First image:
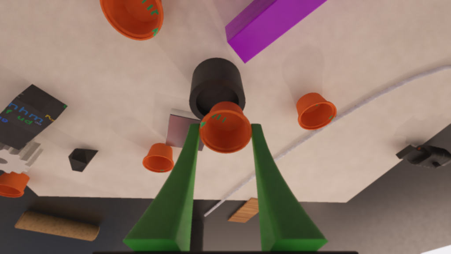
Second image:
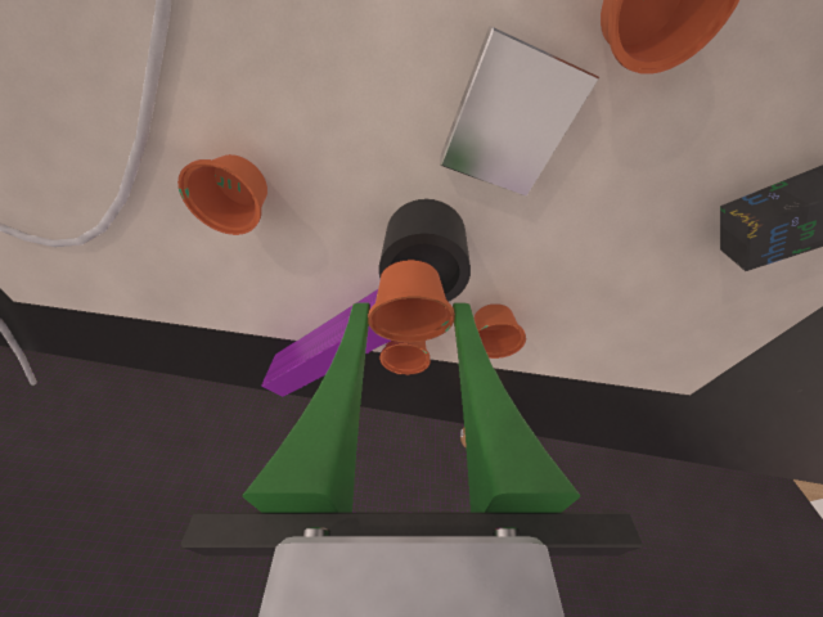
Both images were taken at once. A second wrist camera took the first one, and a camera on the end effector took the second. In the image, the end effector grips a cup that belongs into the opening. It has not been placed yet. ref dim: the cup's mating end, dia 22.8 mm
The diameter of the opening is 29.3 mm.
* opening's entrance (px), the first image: (217,103)
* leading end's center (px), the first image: (226,117)
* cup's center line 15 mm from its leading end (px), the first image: (225,129)
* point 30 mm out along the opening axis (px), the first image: (218,135)
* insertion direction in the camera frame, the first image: [-0.05, -0.70, 0.72]
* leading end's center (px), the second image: (409,280)
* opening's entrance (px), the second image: (424,273)
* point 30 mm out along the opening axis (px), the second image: (422,326)
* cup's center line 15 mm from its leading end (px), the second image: (411,312)
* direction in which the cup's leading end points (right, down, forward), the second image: [-0.04, -0.82, 0.56]
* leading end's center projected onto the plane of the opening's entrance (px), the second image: (411,265)
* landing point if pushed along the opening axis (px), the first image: (225,107)
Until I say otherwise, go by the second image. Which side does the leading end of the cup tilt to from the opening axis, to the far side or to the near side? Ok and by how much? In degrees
near side, 11°
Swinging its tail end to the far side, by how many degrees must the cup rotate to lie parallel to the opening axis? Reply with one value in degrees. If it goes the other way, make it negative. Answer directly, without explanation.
-11
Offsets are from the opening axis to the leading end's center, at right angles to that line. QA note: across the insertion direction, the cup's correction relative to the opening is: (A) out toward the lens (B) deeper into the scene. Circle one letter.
B
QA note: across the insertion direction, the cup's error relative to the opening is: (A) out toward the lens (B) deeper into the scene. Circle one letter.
A
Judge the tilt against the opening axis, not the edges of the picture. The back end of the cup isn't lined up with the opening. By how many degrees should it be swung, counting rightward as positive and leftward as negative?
-5°
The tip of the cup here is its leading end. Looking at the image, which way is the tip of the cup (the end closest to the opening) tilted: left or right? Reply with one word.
left
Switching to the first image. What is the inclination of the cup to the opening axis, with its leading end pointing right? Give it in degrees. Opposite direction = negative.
5
